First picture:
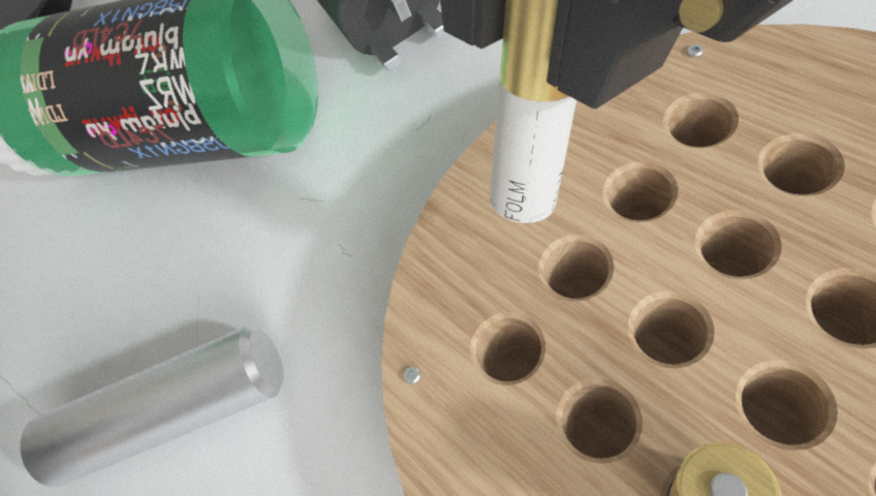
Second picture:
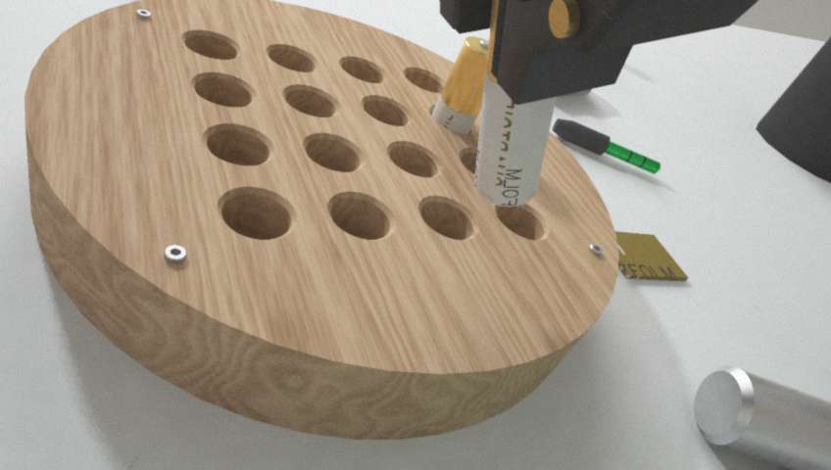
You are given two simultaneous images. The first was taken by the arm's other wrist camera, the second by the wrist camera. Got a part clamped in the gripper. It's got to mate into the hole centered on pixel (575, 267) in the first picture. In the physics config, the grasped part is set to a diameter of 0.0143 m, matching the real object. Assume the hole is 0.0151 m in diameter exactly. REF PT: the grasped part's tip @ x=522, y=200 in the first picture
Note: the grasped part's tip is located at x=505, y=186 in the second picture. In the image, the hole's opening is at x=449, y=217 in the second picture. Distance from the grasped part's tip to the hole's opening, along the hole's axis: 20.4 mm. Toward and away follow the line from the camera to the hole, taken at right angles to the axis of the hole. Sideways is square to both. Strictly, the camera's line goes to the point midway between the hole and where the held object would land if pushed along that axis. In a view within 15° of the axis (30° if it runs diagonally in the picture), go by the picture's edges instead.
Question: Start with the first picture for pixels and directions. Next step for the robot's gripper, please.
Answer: Swing the part's top 18° left and 13° closer to the camera, pivoting on its leading end. Move the part 8 mm right and 9 mm closer to the camera. Then push it straight in.
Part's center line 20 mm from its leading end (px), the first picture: x=533, y=123
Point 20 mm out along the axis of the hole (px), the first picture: x=567, y=225
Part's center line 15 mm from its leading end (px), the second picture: x=513, y=133
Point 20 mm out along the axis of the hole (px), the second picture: x=481, y=156
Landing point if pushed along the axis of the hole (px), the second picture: x=469, y=248
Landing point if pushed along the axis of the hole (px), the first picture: x=535, y=244
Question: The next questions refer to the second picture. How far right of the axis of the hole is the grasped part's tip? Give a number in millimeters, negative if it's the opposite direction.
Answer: 8
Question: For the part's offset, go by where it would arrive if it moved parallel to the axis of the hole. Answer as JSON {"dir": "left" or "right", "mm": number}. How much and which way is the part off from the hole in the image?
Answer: {"dir": "right", "mm": 8}
